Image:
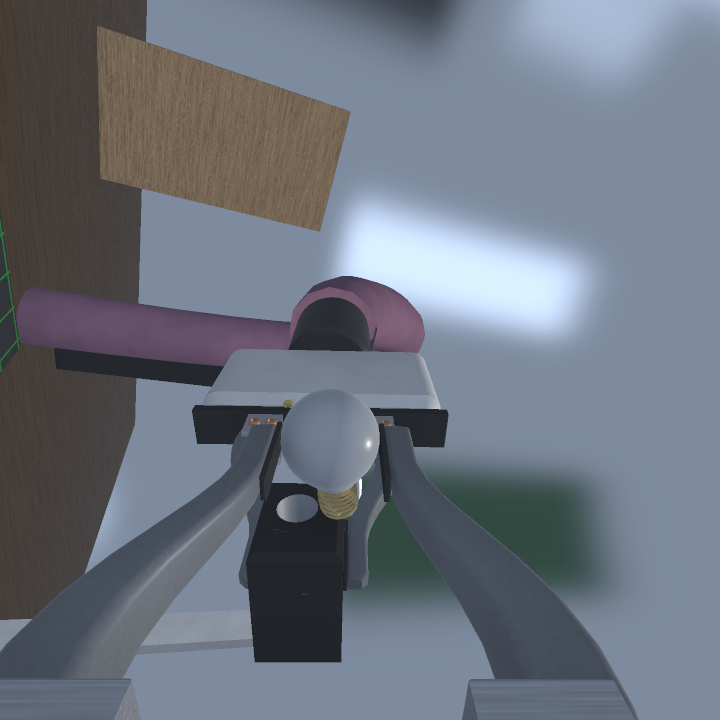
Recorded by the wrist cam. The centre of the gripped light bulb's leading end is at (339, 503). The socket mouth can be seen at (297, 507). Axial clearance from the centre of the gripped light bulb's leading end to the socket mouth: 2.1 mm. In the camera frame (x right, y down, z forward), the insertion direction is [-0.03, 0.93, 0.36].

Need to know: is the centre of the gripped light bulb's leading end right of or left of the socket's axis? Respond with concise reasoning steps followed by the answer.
Leading end at (339, 503), socket at (297, 507)
Gap along the axis ≈ 2.1 mm
Pushed straight in, it lands at (339, 509)
Its miss has a component of 41.5 px right
Scale that way ≈ 3.27 px/mm
Offset = 41.5 / 3.27 = 12.7 mm
=> Right
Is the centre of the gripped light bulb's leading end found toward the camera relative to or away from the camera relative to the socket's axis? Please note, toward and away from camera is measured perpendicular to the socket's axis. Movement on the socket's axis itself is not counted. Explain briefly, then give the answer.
Leading end at (339, 503), socket at (297, 507)
Gap along the axis ≈ 2.1 mm
Pushed straight in, it lands at (339, 509)
Its miss has a component of 3.4 px toward the camera
Scale that way ≈ 2.2 px/mm
Offset = 3.4 / 2.2 = 1.5 mm
=> Toward
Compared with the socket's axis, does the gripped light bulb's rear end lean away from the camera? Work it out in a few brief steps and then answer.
If it were straight, the gripped light bulb would be seen about 51° from end-on
It's seen about 38° from end-on
Its rear end leans 51 - 38 = 13° toward the camera, so its leading end points away from the camera
=> No
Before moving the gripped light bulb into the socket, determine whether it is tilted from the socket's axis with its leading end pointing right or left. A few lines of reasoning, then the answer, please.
Leading end at (339, 503)
30 mm back along its center line: (329, 431)
If it were straight, that would be at (340, 416)
The difference has a component of 11.6 px left
At about 3.65 px/mm, that's 11.6 / 3.65 = 3.2 mm
Its rear end leans asin(3.2 / 30) = 6° that way, so its leading end points right
=> Right
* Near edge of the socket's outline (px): (296, 522)
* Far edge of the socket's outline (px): (298, 494)
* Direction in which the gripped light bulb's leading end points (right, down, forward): [0.06, 0.83, 0.55]
